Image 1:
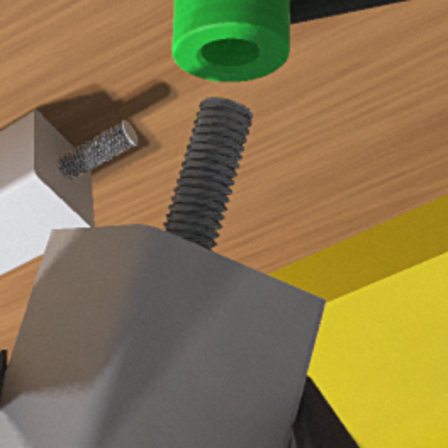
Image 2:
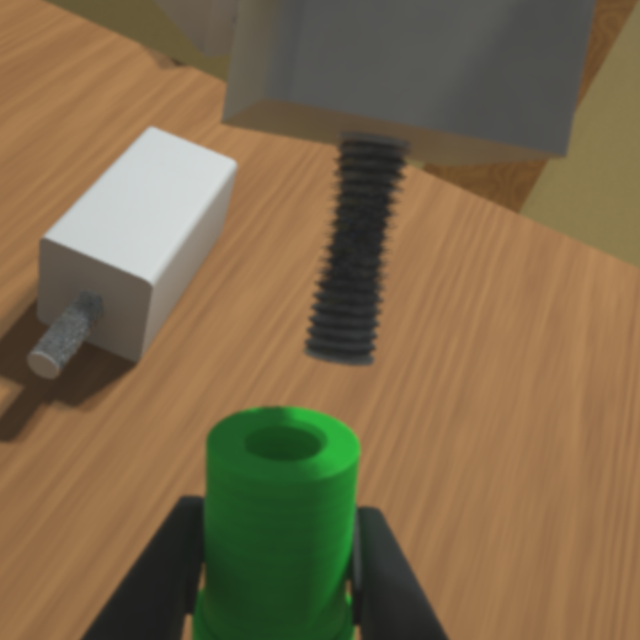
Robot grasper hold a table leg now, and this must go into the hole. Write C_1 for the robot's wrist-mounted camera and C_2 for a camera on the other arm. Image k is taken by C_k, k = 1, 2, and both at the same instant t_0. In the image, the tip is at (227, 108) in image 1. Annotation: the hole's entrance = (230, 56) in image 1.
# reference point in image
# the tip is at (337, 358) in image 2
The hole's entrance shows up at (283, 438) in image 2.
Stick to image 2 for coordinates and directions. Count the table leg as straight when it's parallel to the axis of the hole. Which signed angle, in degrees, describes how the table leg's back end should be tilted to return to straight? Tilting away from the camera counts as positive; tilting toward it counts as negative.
-14°
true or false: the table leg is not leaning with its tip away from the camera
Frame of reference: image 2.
true
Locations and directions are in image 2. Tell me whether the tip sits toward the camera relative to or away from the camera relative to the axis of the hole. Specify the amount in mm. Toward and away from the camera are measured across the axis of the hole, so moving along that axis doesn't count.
Toward, 3.9 mm
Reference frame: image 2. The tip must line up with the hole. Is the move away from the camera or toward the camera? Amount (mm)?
Away, 3.9 mm
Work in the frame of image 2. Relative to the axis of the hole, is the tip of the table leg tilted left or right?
Left
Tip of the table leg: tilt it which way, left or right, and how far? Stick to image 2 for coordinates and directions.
6° to the right
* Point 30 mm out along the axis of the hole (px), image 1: (226, 243)
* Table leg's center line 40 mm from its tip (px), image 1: (145, 386)
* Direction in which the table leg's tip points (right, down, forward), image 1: [0.29, -0.93, 0.22]
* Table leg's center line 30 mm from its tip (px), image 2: (386, 70)
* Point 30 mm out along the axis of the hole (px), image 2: (296, 182)
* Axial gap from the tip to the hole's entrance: 12.2 mm
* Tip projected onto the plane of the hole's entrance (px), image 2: (330, 458)
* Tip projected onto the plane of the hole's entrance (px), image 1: (228, 33)
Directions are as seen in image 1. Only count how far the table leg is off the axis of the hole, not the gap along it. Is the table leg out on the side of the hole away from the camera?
No
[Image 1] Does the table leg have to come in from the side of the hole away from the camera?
No
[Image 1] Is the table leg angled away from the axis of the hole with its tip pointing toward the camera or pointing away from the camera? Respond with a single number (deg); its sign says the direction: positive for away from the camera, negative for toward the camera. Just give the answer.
-4
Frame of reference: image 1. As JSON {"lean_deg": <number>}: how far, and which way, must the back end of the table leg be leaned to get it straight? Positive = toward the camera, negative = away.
{"lean_deg": 4}
